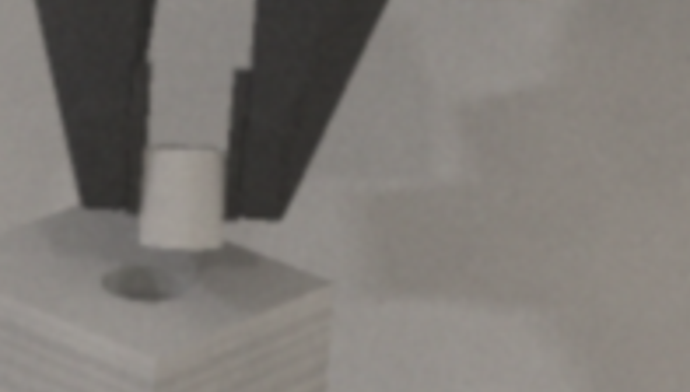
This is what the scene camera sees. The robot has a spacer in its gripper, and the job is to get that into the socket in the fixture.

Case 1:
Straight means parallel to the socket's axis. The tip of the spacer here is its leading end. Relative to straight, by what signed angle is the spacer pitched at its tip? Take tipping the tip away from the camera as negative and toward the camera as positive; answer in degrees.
+16°
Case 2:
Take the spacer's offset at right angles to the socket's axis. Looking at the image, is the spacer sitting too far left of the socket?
No
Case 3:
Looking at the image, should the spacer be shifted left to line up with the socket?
Yes
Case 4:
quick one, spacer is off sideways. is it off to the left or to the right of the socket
to the right
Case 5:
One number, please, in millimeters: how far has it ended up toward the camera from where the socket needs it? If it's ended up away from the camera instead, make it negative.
+5.6 mm
